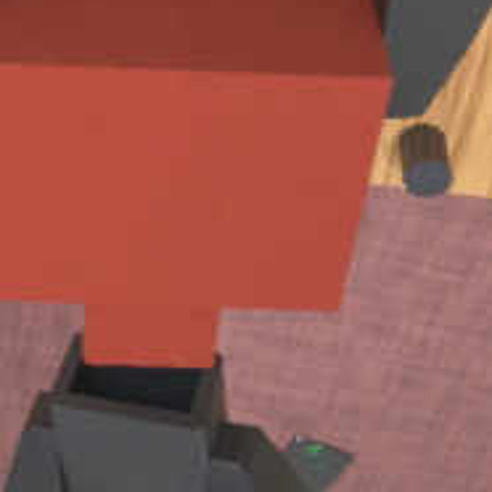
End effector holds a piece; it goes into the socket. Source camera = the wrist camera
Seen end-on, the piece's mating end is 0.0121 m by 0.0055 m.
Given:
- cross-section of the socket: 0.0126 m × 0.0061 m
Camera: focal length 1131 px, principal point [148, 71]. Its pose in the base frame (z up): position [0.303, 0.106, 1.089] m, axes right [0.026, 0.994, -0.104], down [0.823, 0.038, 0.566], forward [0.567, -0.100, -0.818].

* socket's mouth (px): [136, 378]
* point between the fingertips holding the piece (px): [165, 104]
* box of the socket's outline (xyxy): [66, 344, 204, 413]
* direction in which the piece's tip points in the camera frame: [-0.04, 0.77, 0.63]

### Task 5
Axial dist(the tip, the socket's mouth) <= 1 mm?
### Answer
no
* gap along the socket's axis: 6.4 mm

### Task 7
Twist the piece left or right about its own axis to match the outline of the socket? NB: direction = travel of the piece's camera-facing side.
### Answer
left

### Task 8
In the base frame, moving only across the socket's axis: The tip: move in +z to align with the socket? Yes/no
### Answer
no

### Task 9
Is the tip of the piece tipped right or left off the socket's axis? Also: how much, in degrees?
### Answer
left, 7°

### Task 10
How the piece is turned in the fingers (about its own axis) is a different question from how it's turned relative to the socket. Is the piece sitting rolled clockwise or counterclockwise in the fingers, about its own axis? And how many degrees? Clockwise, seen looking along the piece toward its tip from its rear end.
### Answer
0°

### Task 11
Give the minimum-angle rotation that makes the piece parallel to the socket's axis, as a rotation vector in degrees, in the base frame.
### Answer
[0, -2, 8]

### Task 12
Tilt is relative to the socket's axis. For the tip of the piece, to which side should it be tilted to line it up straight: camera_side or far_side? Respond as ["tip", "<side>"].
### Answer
["tip", "camera_side"]

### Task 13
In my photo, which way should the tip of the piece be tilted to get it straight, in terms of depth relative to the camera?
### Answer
Toward the camera

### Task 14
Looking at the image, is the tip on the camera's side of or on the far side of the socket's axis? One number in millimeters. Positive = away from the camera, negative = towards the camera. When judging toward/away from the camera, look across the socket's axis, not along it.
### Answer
-1.2

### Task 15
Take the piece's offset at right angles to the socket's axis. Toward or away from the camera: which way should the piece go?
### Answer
Away from the camera

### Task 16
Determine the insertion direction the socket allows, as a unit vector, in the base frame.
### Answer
[1.00, 0.06, -0.04]

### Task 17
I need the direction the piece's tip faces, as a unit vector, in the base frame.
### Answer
[0.99, -0.08, -0.07]

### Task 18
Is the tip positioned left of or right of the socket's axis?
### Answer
right
